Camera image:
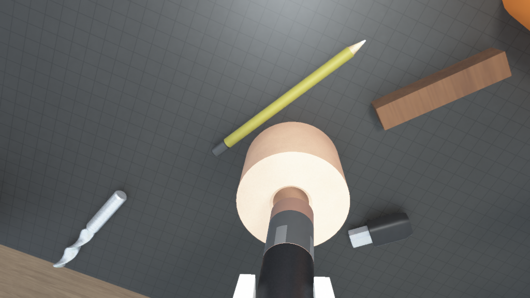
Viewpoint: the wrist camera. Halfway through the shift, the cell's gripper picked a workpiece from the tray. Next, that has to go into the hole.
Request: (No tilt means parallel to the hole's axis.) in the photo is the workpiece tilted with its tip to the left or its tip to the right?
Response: right

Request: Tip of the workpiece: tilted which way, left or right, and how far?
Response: 3° to the right

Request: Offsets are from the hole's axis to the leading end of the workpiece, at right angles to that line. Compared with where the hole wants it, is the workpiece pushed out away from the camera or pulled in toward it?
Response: Pulled in

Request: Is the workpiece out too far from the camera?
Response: No
